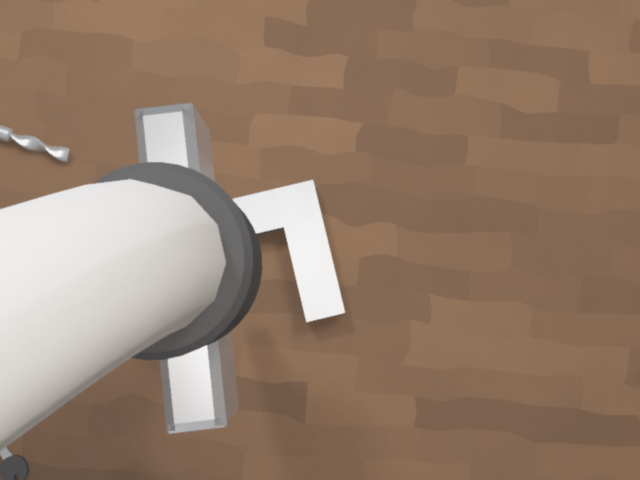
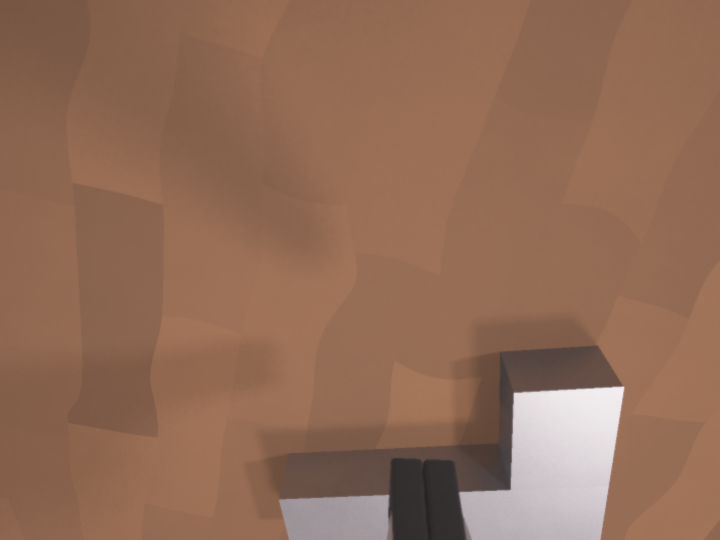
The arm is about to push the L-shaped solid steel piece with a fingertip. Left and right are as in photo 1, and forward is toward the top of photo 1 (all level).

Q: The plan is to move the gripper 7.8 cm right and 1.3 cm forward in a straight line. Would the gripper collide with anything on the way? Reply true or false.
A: false
